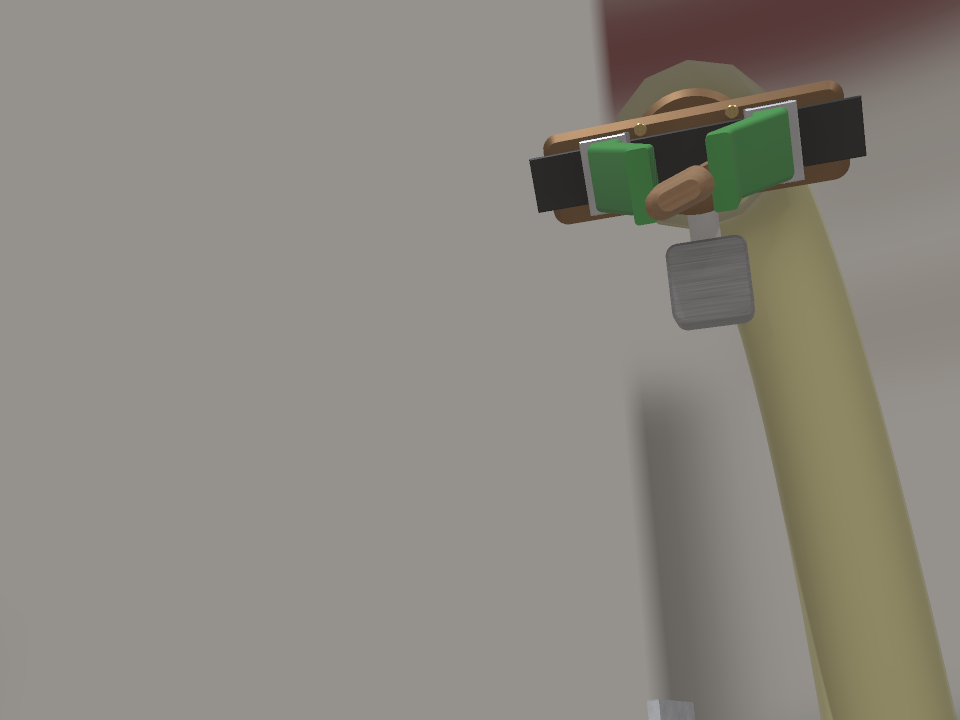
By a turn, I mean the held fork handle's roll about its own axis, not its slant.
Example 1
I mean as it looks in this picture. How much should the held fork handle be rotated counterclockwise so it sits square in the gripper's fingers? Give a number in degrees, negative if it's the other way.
-19
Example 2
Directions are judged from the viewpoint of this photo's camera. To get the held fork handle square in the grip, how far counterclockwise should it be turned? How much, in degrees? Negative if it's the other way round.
-19
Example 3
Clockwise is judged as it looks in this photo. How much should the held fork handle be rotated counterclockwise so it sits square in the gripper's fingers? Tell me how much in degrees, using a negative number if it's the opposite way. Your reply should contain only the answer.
-19
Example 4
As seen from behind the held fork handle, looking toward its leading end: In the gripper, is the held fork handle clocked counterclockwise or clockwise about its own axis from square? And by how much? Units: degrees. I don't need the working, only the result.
Clockwise, 19 degrees
